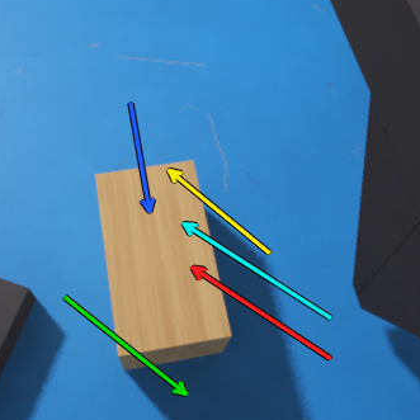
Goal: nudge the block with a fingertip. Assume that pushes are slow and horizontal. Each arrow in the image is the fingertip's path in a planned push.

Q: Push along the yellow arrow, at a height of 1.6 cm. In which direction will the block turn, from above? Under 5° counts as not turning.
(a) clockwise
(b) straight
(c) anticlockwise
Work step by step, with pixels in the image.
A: The push goes from (268, 252) to (169, 170).
In the image, it goes mostly left.
The center of mass is at (159, 263).
The push's line passes above the center of mass.
Pushing left, above the center of mass, turns it counterclockwise.
Answer: c
